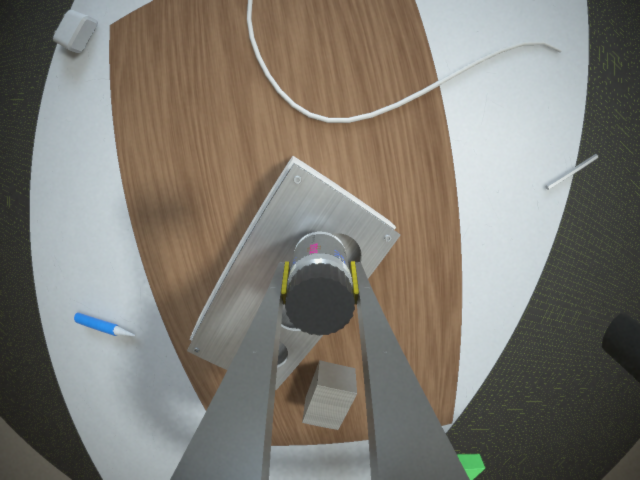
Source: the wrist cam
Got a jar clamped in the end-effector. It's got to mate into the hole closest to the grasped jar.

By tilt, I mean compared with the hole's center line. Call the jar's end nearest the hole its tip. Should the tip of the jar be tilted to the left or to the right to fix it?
The tip should be tilted to the left.
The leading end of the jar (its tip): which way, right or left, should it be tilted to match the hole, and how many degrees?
Left, 5°
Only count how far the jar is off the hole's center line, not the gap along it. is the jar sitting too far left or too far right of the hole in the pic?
too far left
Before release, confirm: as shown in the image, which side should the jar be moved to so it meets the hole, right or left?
Right
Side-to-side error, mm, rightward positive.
-7.1 mm
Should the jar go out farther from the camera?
Yes
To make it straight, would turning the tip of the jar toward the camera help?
Yes
